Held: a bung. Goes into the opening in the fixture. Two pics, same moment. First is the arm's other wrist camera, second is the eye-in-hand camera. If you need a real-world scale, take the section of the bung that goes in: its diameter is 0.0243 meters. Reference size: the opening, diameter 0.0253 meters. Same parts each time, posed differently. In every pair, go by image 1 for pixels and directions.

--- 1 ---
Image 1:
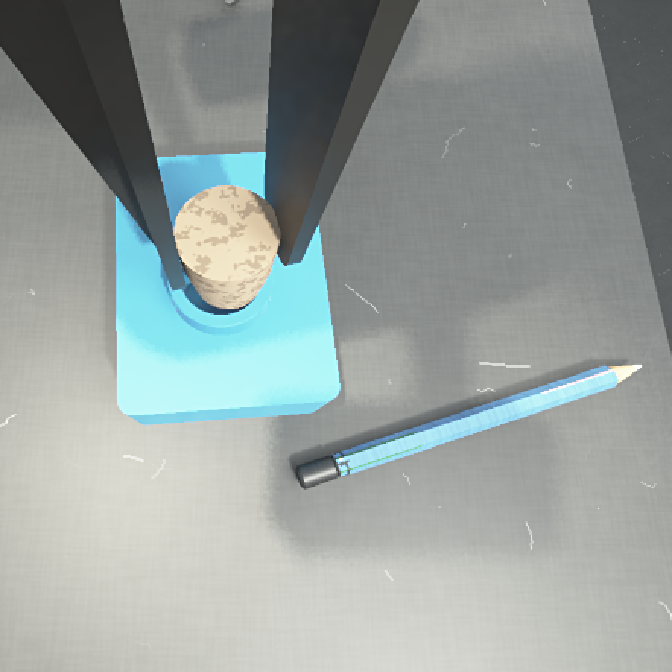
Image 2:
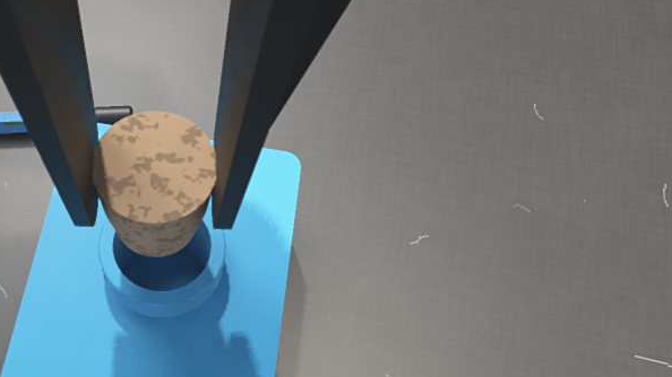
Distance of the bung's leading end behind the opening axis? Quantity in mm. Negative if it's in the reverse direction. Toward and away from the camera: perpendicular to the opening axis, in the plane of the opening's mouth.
-3.1

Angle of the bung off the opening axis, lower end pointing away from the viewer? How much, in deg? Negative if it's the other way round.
-2

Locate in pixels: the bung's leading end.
[228, 275]

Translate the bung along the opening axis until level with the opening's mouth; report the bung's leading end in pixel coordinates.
[227, 285]

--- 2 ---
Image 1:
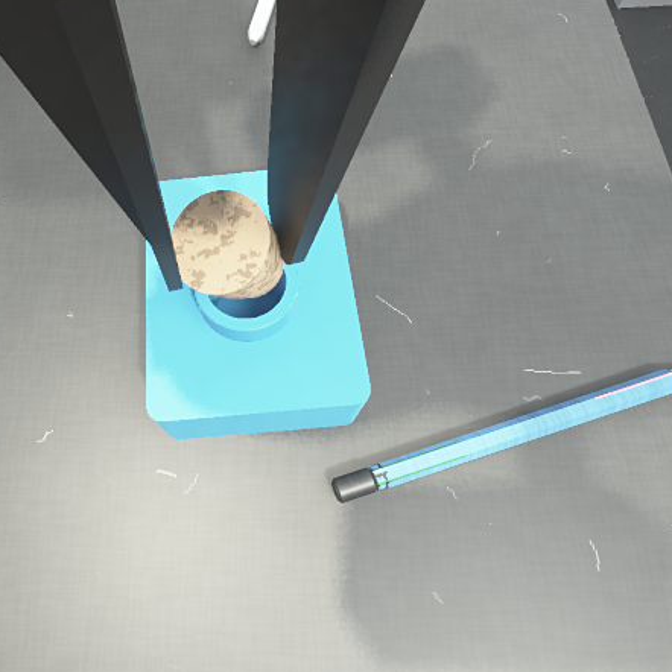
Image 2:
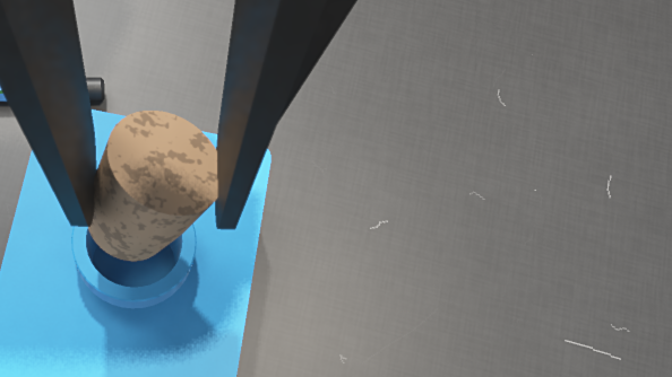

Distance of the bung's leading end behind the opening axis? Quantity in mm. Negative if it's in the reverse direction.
-0.4

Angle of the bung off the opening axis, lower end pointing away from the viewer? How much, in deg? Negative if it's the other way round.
15

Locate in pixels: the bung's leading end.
[250, 263]

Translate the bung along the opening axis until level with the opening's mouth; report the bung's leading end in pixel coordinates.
[251, 281]
